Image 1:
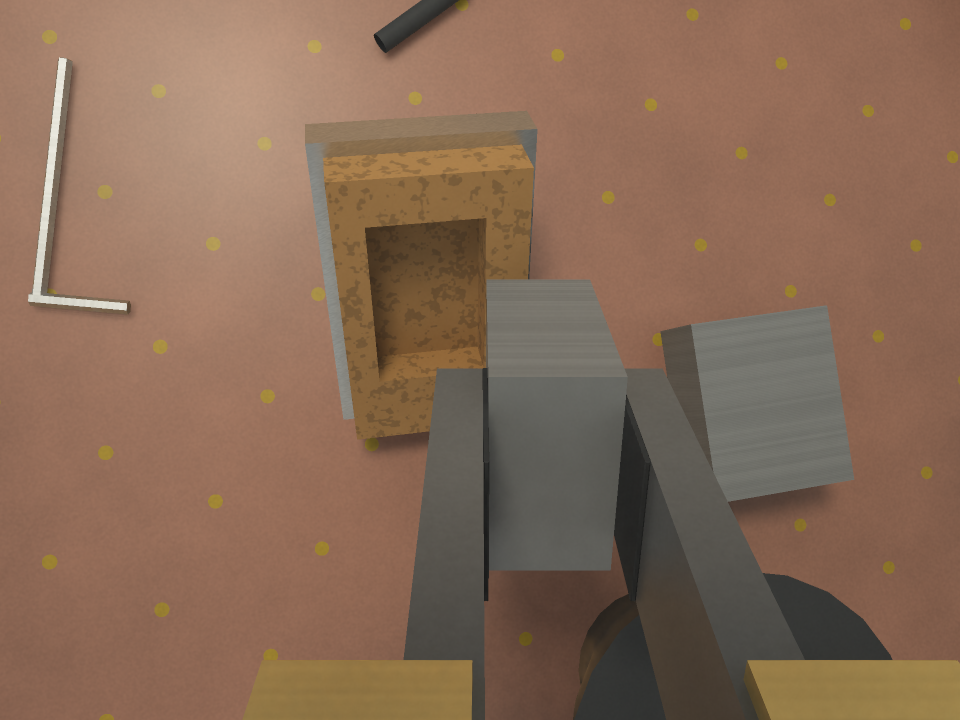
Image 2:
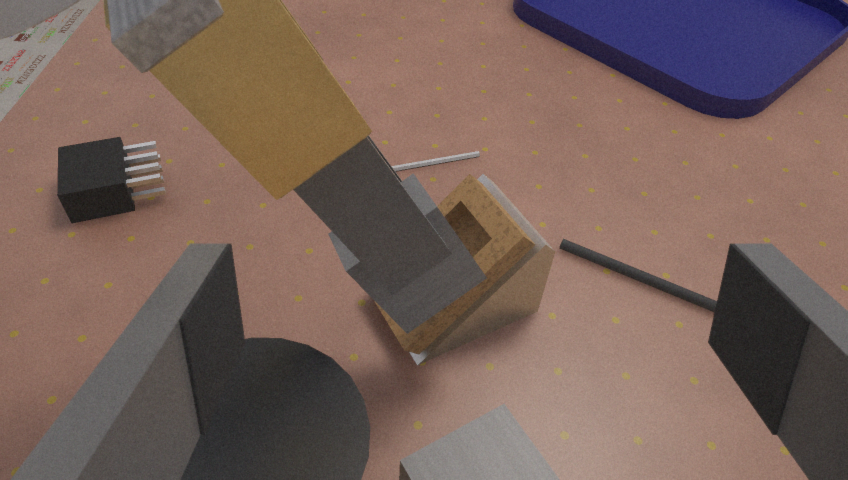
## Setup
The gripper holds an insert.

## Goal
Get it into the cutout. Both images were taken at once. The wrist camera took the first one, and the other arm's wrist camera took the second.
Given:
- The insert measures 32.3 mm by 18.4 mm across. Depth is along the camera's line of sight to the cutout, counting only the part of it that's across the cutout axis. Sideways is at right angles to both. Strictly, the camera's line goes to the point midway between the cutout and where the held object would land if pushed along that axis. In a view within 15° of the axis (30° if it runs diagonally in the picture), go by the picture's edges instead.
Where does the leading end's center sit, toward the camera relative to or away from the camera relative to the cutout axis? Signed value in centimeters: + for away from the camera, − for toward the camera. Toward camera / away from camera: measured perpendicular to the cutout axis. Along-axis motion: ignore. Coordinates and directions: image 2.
-1.43
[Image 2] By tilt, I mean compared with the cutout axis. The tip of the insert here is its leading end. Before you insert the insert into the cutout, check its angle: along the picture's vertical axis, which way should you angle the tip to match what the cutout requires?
Up
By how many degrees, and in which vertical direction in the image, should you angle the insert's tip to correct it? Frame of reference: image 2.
16.7° up
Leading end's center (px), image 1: (535, 361)
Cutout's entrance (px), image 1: (429, 305)
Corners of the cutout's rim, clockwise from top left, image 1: (364, 227), (486, 218), (484, 370), (379, 381)
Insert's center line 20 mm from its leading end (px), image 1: (543, 413)
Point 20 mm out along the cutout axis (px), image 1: (443, 370)
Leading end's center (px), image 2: (436, 288)
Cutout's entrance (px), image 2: (442, 252)
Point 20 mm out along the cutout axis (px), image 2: (412, 236)
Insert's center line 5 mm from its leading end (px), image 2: (429, 280)
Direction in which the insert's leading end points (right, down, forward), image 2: [0.43, 0.56, 0.70]
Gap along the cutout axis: 1.35 cm
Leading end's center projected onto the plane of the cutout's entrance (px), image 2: (456, 297)
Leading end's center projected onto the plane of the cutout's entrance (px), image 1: (520, 319)
